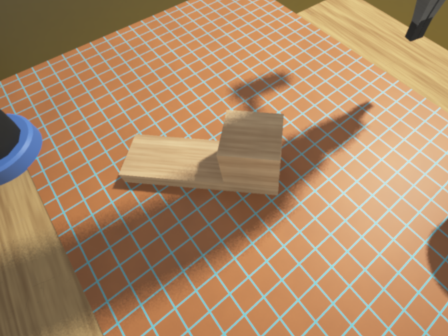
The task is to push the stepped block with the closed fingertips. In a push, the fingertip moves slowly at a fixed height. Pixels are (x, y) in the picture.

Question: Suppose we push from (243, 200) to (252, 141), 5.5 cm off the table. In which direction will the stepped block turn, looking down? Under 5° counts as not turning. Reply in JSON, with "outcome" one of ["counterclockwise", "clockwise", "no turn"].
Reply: {"outcome": "counterclockwise"}
